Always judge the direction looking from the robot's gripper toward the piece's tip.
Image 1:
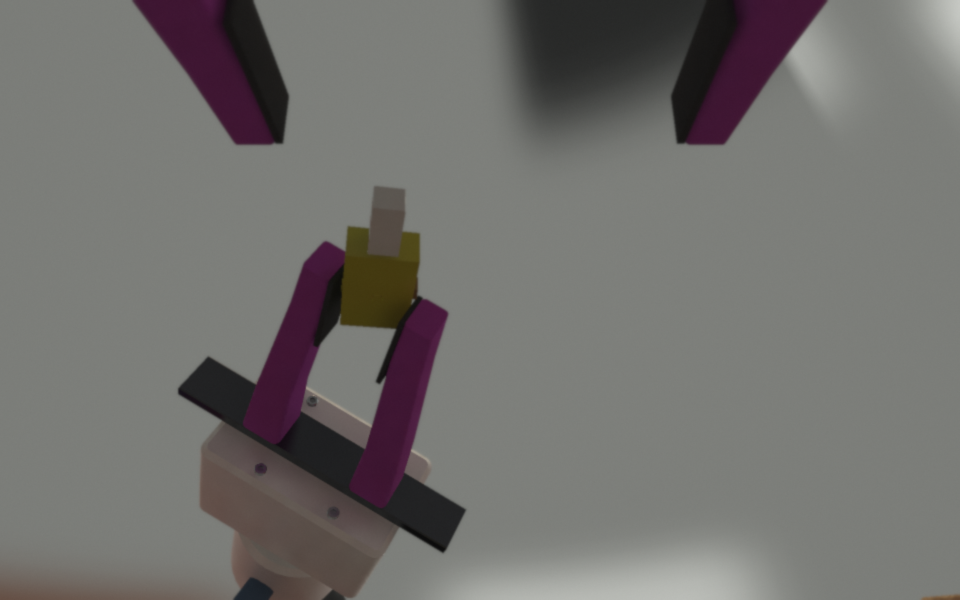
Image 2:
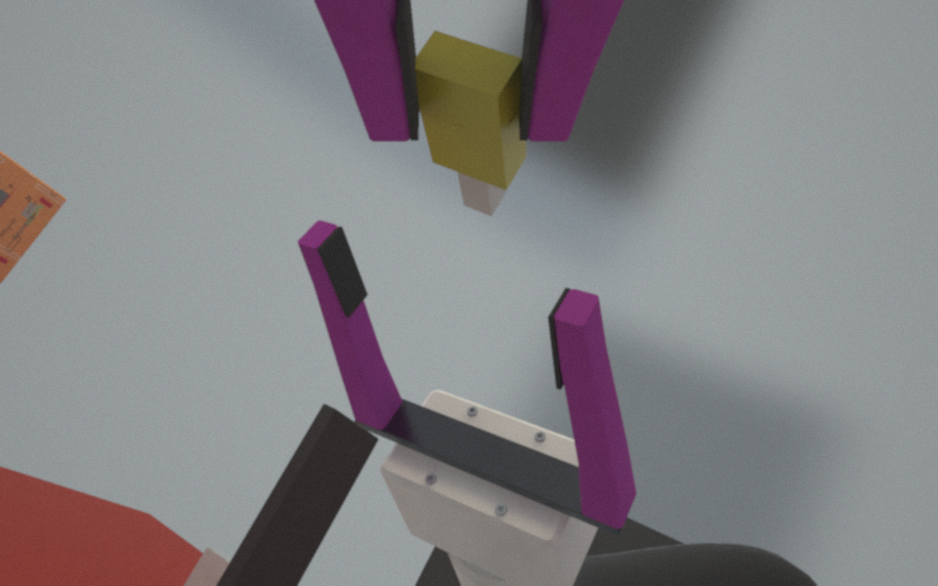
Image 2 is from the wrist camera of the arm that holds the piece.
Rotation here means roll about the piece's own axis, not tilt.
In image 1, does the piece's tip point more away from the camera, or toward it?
Toward

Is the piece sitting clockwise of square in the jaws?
Yes
